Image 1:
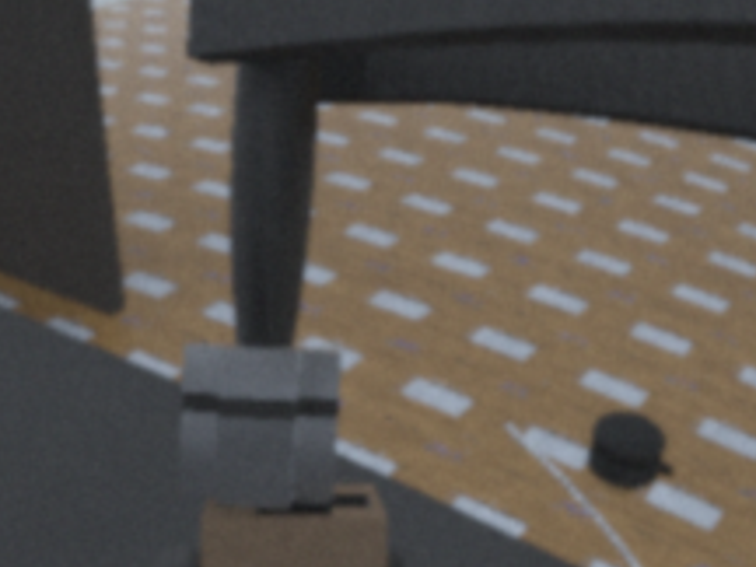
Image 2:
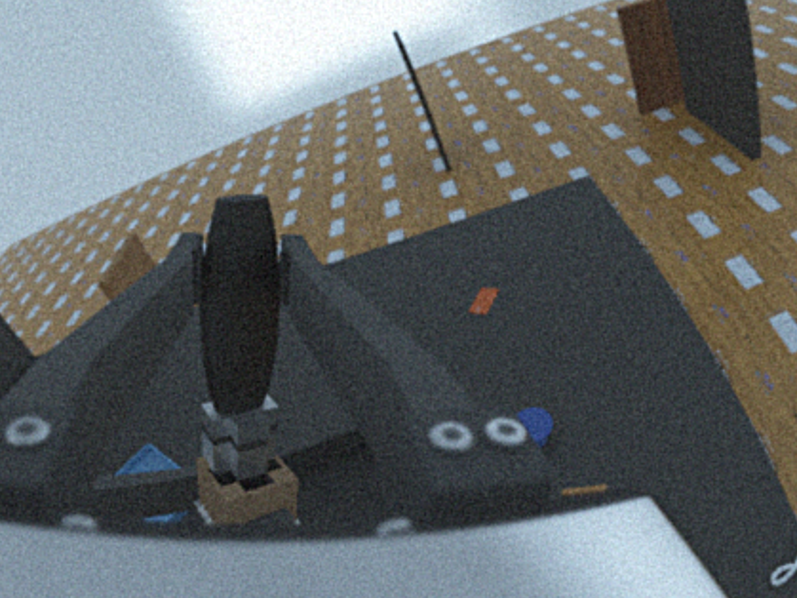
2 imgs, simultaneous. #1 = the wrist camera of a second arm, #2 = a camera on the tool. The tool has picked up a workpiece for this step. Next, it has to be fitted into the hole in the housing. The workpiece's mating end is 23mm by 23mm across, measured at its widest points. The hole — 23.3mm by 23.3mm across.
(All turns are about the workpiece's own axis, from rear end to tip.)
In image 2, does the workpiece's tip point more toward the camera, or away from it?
Away
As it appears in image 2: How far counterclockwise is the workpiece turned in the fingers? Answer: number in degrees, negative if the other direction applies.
+23
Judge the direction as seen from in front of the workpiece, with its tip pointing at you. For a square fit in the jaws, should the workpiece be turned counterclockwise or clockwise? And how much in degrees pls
Counterclockwise, 23°
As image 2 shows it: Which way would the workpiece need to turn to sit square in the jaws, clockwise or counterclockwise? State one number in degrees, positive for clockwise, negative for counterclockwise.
+23
